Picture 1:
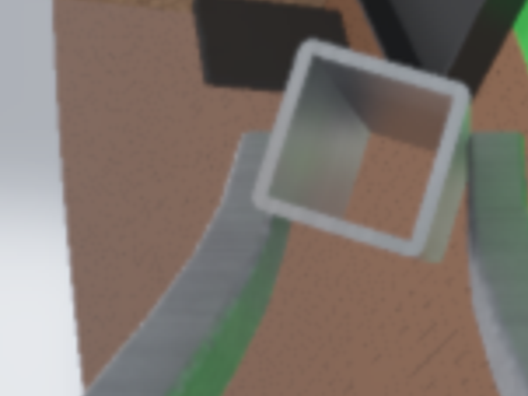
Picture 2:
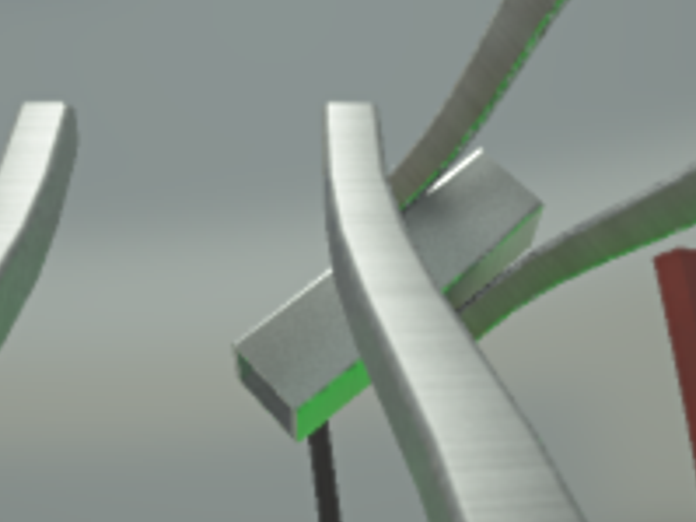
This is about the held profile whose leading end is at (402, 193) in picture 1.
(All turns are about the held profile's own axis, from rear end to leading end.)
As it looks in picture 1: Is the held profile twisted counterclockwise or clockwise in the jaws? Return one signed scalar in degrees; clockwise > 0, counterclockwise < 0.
17
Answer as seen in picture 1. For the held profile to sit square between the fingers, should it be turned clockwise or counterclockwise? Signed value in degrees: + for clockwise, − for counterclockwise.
-17
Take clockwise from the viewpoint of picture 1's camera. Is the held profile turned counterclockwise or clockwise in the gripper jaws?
Clockwise
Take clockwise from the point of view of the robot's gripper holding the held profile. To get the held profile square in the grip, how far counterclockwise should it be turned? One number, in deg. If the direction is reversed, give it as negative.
17
